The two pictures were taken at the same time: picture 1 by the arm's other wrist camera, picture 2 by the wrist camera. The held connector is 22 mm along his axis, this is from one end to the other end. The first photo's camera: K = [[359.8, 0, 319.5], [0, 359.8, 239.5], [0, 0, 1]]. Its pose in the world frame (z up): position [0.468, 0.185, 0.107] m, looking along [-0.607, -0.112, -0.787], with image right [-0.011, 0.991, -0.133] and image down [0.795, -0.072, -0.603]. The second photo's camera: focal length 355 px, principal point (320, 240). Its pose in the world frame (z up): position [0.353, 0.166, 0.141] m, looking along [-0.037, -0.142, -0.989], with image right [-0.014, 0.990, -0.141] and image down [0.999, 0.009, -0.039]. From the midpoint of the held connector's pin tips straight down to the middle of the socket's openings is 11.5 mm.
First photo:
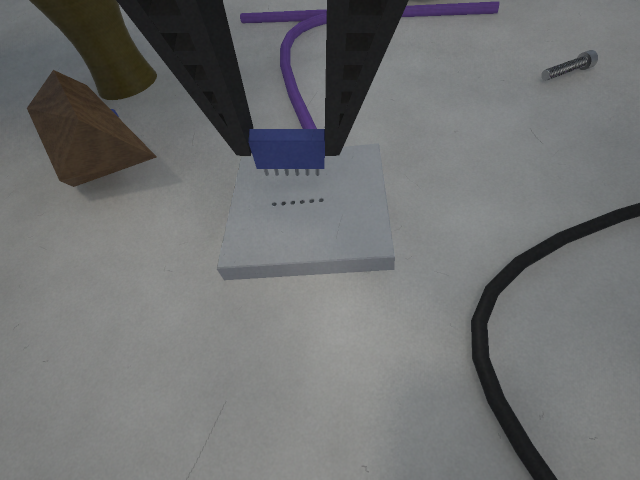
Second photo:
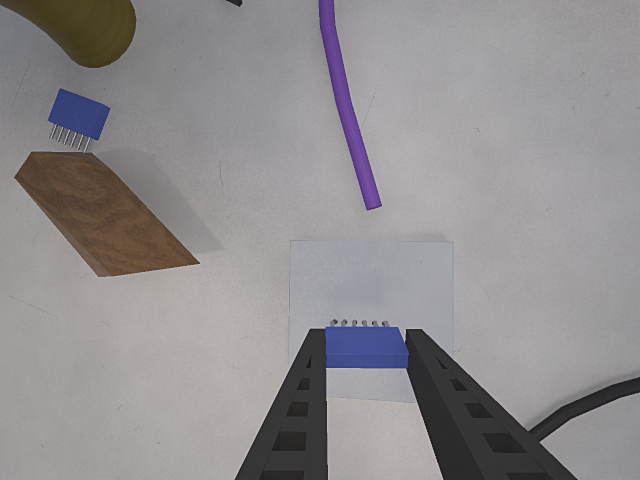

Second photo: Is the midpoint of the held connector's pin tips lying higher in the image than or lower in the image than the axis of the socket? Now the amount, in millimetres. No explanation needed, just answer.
Higher, 2.3 mm

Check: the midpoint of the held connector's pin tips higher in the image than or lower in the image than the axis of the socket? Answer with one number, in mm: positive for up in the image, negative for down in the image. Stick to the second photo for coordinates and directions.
2.3

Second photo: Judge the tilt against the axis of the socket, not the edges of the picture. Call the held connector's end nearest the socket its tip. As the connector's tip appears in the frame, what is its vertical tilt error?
Tip tilted up

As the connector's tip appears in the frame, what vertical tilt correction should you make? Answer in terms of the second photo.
Tip tilted down

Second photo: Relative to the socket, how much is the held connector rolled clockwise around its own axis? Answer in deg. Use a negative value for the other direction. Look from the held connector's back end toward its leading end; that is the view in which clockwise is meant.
0

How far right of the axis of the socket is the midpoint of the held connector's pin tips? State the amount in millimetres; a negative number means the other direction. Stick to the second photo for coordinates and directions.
0.3

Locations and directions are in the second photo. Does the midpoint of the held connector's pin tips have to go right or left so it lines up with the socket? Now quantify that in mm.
Left, 0.3 mm

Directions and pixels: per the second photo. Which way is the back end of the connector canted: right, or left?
It's canted right.

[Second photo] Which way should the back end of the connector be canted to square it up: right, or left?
It should be canted left.
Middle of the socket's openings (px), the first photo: (297, 202)
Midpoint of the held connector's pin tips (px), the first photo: (292, 174)
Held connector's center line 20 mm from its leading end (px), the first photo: (287, 138)
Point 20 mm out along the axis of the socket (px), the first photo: (286, 159)
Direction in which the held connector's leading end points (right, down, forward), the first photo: [0.00, 0.35, 0.94]
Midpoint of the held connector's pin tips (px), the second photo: (359, 322)
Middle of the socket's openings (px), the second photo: (359, 322)
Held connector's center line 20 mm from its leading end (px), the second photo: (366, 357)
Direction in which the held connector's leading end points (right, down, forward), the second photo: [0.01, -0.25, 0.97]
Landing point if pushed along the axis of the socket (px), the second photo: (360, 316)
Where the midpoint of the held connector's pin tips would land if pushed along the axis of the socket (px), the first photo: (298, 197)
